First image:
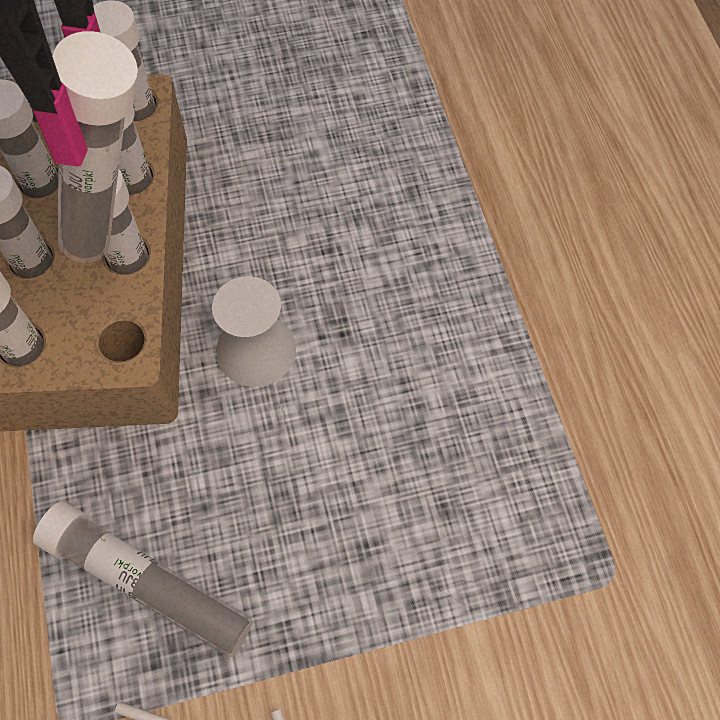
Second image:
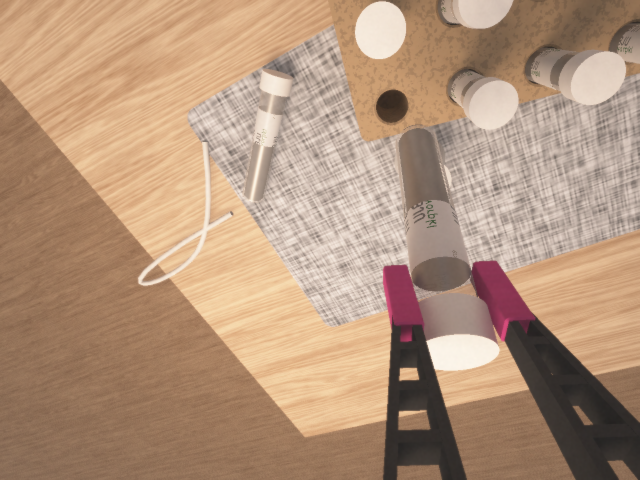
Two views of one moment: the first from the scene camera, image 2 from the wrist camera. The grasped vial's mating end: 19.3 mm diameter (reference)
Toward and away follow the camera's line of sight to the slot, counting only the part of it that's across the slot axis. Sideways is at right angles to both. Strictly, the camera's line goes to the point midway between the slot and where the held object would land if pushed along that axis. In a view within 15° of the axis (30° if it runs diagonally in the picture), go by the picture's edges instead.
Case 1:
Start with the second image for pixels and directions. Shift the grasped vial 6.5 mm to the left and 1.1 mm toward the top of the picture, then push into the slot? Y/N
No. Swing the grasped vial's tail end 17° toward the top of the picture, pivoting on its tip. Then make that move, and guide it straight in.
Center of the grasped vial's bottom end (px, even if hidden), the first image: [83, 241]
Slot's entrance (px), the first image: [120, 339]
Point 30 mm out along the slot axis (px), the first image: [104, 309]
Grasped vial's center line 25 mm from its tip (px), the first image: [86, 208]
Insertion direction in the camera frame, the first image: [-0.01, 0.41, 0.91]
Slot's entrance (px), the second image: [392, 106]
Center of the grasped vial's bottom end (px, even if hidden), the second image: [415, 141]
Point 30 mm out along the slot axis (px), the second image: [395, 117]
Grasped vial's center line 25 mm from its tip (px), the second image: [421, 174]
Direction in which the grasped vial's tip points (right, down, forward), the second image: [0.05, -0.73, 0.68]
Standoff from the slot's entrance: 75.2 mm
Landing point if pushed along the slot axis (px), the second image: [402, 108]
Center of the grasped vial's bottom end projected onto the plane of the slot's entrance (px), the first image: [127, 327]

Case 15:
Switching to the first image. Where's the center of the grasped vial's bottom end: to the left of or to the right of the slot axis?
Right

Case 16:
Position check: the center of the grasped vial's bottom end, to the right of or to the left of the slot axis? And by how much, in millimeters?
5.2 mm right
